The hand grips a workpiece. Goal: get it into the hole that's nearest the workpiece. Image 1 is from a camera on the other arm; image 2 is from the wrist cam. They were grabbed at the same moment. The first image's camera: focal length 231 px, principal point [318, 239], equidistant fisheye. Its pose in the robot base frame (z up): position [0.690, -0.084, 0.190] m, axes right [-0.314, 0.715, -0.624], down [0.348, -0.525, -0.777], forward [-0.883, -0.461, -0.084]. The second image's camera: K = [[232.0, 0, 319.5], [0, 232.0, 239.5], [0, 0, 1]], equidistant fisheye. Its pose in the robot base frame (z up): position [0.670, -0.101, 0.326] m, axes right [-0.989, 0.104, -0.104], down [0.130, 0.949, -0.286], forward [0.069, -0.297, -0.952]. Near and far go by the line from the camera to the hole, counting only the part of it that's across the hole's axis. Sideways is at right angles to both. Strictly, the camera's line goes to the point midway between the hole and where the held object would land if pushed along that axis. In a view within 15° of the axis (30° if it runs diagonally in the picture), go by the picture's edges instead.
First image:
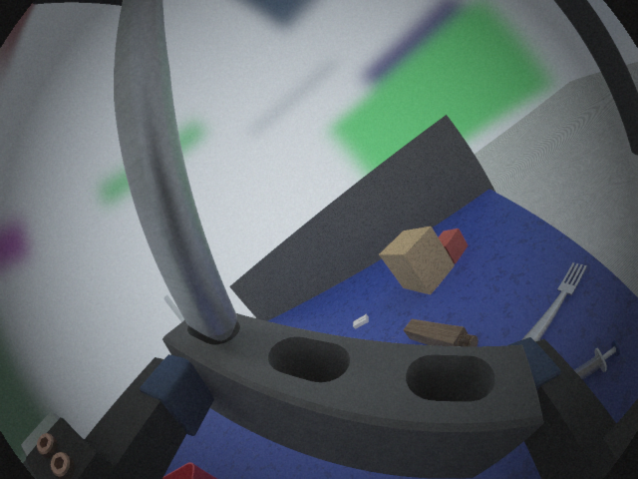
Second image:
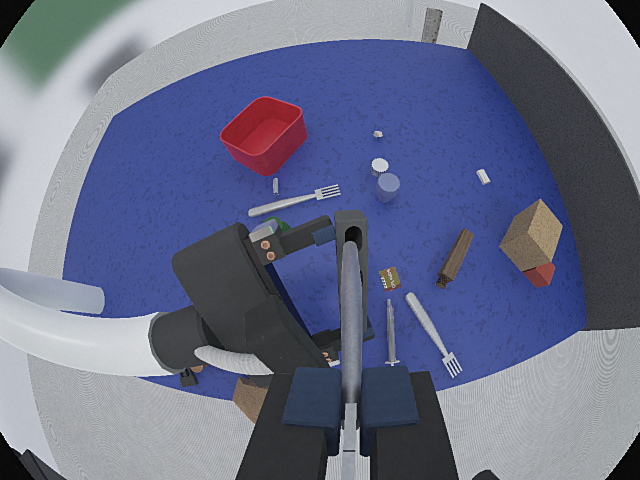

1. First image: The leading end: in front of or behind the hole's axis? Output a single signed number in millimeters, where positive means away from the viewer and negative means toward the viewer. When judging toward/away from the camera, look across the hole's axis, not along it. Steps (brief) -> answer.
The first image: leading end at [217, 330], hole at [212, 327]
The second image: leading end at [350, 250], hole at [353, 239]
Let g be the gap along the axis, d the offset away from the first image's camera, and s the offset to the right in the first image
s ≈ 0.8 mm
In the first image it looks -1.2 mm out along the axis: 0.83 g + 0.55 d = -1.2
In the second image it looks 5.7 mm out along the axis: 0.31 g - 0.63 d + 0.72 s = 5.7
Solving: g = 3.0 mm, d = -6.7 mm
Answer: -6.7
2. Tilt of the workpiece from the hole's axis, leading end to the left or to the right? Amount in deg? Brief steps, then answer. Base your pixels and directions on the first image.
Leading end at [217, 330]
50 mm back along its center line: [143, 112]
If it were straight, that would be at [161, 110]
The difference has a component of 18.2 px to the left
At about 4.96 px/mm, that's 18.2 / 4.96 = 3.7 mm
Its rear end leans asin(3.7 / 50) = 4° that way, so its leading end points to the right
Answer: Right, 4°
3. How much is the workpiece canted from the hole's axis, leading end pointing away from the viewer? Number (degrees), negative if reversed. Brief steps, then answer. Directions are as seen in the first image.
Leading end at [217, 330]
50 mm back along its center line: [143, 112]
If it were straight, that would be at [161, 110]
The difference has a component of 3.0 px toward the viewer
At about 1.6 px/mm, that's 3.0 / 1.6 = 1.9 mm
Its rear end leans asin(1.9 / 50) = 2° that way, so its leading end points away from the viewer
Answer: 2
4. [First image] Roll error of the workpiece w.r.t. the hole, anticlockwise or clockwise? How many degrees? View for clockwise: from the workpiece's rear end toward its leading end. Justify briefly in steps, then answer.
Across its leading end, its midline runs from [210, 337] to [223, 324]
Matched to the hole, that would run from [210, 337] to [223, 324]
So it's rolled about 0°
Answer: 0°
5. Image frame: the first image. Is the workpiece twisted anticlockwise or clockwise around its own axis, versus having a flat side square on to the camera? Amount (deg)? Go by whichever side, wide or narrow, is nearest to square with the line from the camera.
Anticlockwise, 28°
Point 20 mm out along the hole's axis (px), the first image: [186, 260]
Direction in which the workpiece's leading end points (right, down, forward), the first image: [0.16, 0.91, 0.39]
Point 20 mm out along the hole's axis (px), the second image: [357, 250]
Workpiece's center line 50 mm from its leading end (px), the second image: [351, 289]
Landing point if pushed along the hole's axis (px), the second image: [349, 249]
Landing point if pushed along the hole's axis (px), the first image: [221, 340]
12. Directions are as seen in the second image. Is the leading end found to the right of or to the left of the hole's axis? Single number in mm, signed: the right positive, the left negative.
-4.3
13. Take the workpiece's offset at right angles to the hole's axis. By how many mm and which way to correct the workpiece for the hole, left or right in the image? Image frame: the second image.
4.3 mm right
